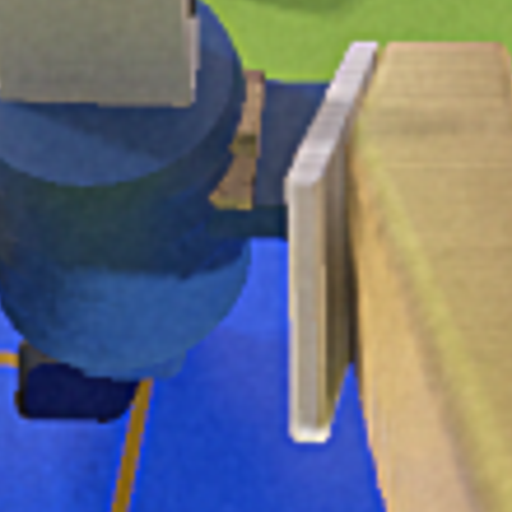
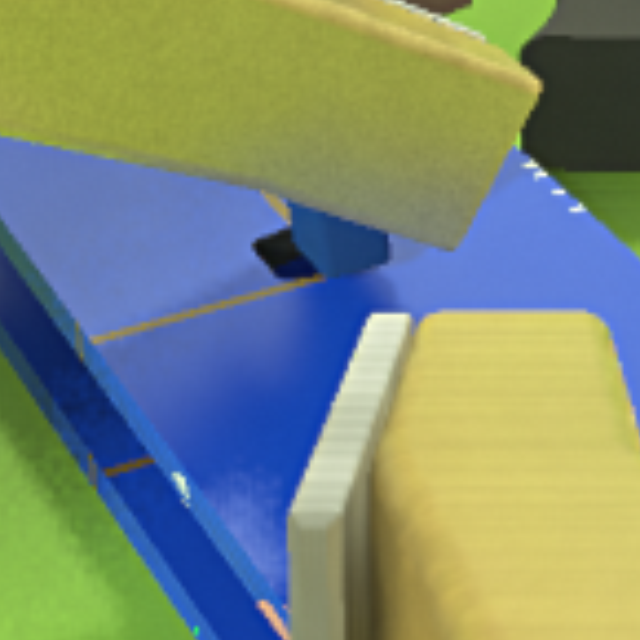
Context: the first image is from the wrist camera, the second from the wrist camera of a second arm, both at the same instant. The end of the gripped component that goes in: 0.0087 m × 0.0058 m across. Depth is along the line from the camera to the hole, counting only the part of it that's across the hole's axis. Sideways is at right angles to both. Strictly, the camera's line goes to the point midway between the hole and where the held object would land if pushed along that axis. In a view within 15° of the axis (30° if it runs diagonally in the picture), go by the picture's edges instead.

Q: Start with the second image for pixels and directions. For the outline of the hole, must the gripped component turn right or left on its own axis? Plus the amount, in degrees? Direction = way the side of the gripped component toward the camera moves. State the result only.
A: 2° left
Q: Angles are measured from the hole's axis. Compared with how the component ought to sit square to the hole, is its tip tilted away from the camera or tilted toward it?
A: Away from the camera
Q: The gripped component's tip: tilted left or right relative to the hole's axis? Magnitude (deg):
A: 5° right
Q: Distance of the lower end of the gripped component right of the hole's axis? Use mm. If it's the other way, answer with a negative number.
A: 3.2
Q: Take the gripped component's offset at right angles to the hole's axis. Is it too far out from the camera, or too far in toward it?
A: Too far in toward the camera, 2.8 mm.
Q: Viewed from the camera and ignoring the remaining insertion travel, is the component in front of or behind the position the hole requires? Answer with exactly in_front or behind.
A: in_front
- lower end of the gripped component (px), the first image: (135, 341)
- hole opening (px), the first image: (79, 377)
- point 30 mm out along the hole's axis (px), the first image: (8, 99)
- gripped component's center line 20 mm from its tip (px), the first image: (116, 196)
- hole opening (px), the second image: (302, 251)
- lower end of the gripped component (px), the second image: (340, 248)
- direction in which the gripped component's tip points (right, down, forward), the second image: [0.07, 0.85, 0.52]
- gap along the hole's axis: 1.6 mm
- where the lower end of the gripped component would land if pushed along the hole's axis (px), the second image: (341, 265)
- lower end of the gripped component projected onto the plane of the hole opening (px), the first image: (137, 354)
